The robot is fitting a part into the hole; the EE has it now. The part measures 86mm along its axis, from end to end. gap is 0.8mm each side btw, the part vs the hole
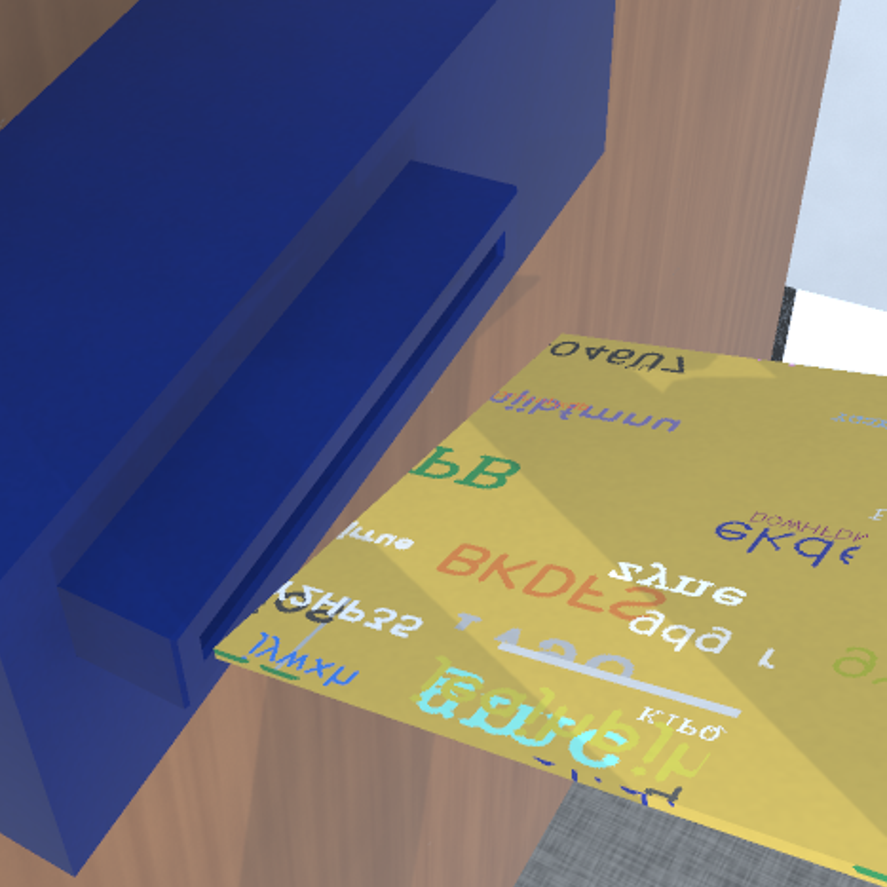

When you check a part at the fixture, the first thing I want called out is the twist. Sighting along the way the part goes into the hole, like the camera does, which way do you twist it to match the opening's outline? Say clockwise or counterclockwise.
counterclockwise

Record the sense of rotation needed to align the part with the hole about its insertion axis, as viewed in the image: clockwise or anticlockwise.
anticlockwise

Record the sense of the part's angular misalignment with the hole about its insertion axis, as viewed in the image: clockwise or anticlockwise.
clockwise

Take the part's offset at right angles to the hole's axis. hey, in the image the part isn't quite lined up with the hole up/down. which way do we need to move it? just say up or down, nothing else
up

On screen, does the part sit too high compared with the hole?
No

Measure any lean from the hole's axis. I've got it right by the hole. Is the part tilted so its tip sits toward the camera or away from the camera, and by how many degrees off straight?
Tip away from the camera, 11°

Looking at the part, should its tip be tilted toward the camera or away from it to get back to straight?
toward

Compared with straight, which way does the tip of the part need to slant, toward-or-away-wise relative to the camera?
Toward the camera

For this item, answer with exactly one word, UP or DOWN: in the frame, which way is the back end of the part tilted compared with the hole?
UP

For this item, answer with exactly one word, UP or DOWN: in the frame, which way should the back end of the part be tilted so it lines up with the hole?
DOWN

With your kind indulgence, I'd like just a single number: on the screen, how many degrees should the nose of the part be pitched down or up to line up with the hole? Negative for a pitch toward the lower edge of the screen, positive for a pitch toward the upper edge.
+7°

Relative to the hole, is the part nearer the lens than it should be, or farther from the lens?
Nearer

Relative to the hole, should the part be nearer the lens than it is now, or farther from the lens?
Farther

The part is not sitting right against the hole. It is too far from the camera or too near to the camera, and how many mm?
Too near to the camera, by 9.1 mm.
